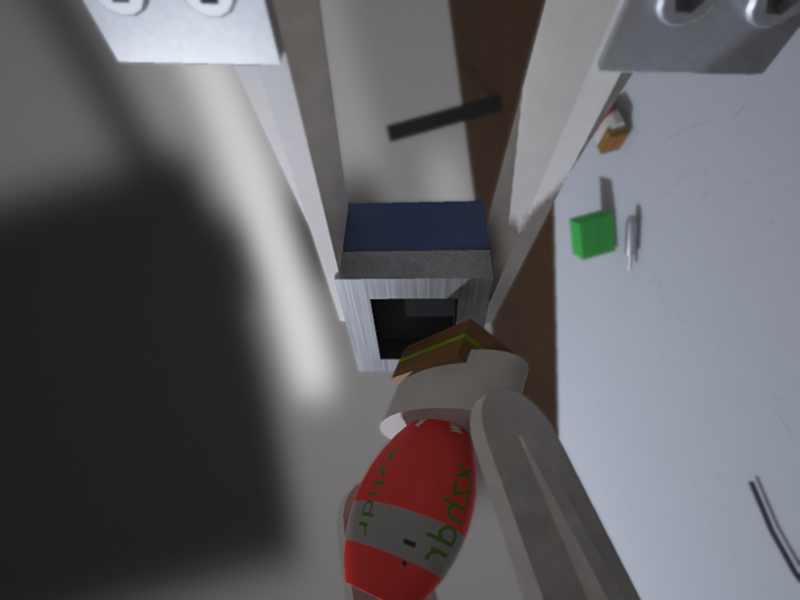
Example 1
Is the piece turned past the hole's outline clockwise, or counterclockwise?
clockwise
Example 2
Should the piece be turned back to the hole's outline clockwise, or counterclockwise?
counterclockwise
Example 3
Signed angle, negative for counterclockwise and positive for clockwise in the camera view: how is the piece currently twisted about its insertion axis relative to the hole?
37°
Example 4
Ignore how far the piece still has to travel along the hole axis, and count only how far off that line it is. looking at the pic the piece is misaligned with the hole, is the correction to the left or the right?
to the left
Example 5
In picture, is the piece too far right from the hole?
Yes
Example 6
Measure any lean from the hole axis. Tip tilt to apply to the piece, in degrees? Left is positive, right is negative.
+21°
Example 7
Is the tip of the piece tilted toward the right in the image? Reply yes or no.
yes
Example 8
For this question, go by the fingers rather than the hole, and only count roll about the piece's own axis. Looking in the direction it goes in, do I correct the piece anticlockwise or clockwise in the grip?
anticlockwise
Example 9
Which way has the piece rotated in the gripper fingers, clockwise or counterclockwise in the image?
Clockwise
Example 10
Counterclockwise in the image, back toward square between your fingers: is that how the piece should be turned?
Yes
